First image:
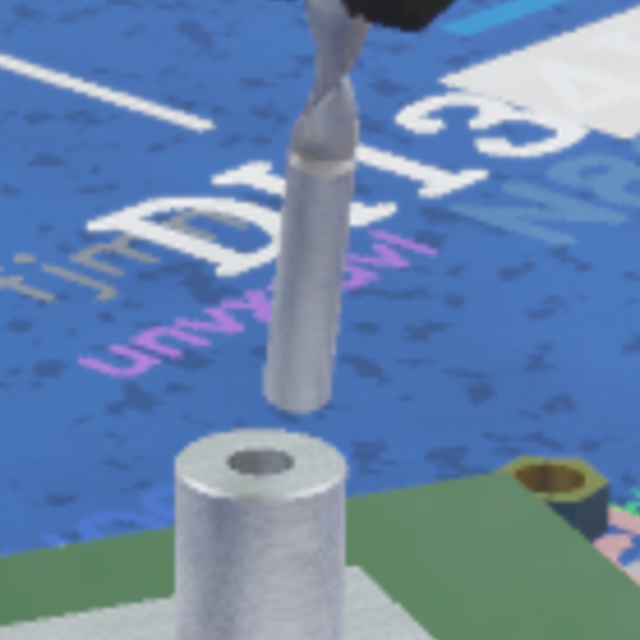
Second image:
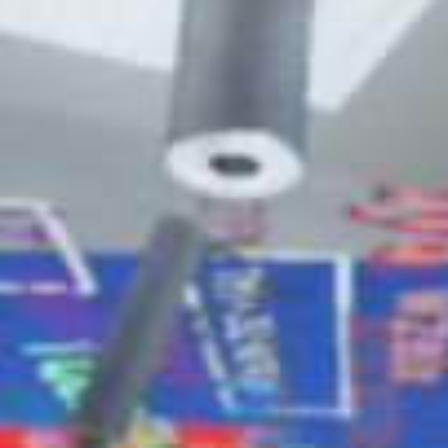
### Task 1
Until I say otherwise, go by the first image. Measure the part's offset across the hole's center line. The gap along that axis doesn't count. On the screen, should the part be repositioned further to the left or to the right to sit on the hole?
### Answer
It should be repositioned further to the left.
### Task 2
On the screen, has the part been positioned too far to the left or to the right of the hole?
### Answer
It has been positioned too far to the right.
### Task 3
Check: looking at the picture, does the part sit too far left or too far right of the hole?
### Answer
Too far right
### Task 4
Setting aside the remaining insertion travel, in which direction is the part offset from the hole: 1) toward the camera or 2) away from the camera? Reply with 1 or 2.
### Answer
1
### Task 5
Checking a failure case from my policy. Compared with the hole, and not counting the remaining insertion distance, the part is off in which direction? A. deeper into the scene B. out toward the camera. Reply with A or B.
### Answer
B
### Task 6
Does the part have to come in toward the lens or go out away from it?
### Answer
out
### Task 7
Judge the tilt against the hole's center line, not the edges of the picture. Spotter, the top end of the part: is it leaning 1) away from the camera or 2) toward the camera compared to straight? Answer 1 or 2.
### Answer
2
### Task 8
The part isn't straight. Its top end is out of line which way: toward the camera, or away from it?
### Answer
toward
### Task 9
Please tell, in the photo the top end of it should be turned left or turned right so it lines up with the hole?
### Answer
left
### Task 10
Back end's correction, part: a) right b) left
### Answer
b
